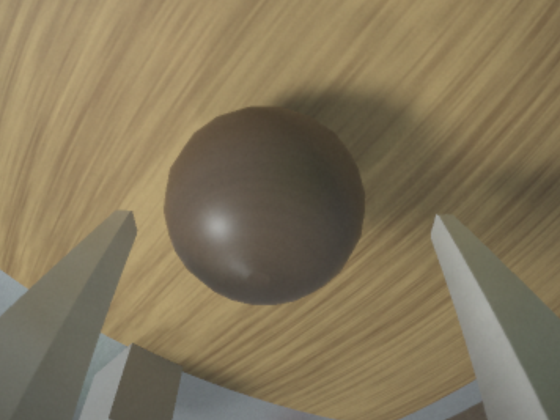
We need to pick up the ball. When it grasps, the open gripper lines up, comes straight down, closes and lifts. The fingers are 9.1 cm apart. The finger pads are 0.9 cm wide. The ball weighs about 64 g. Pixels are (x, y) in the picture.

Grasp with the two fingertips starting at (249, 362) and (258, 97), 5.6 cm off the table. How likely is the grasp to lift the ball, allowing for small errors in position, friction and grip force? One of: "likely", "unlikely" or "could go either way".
unlikely
